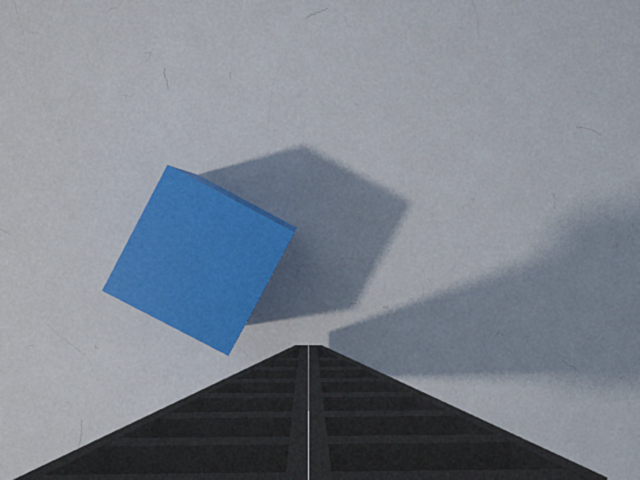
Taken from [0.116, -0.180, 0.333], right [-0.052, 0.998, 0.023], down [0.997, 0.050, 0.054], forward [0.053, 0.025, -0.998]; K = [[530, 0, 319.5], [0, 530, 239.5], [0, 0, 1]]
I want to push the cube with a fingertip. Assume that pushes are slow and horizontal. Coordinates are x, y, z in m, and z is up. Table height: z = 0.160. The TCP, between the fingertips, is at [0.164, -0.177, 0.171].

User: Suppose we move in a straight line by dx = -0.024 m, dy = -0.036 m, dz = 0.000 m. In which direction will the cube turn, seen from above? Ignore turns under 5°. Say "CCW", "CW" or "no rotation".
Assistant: CW

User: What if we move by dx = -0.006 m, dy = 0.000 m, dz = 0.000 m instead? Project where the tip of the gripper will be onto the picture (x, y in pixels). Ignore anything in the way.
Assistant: [309, 350]

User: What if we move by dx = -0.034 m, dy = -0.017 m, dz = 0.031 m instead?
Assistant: [246, 265]
